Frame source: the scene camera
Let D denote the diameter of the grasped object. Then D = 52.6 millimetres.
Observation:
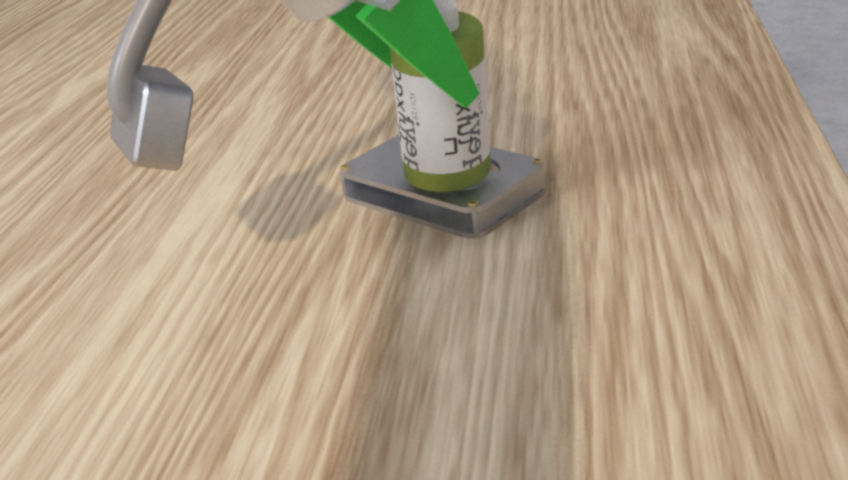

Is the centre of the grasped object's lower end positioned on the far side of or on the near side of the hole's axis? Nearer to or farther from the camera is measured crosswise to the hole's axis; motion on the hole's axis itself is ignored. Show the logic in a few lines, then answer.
Bottom at (447, 171), hole at (456, 171)
Gap along the axis ≈ 4.0 mm
Pushed straight in, it lands at (447, 177)
Its miss has a component of 4.8 px to the near side
Scale that way ≈ 0.7 px/mm
Offset = 4.8 / 0.7 = 6.9 mm
Answer: near side
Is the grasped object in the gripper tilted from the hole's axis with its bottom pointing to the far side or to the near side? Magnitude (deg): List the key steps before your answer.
Bottom at (447, 171)
50 mm back along its center line: (441, 96)
If it were straight, that would be at (439, 93)
The difference has a component of 2.8 px to the near side
At about 0.61 px/mm, that's 2.8 / 0.61 = 4.6 mm
Its upper end leans asin(4.6 / 50) = 5° that way, so its bottom points to the far side
Answer: far side, 5°
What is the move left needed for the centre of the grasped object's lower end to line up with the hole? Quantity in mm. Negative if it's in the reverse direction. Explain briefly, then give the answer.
Bottom at (447, 171), hole at (456, 171)
Gap along the axis ≈ 4.0 mm
Pushed straight in, it lands at (447, 177)
Its miss has a component of 9.2 px left
Scale that way ≈ 1.64 px/mm
Offset = 9.2 / 1.64 = 5.6 mm
Answer: -5.6
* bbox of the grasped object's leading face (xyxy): [407, 151, 487, 192]
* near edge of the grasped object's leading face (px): (449, 192)
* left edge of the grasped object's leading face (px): (407, 174)
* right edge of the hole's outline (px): (500, 167)
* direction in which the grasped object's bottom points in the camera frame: [0.08, 0.83, 0.56]
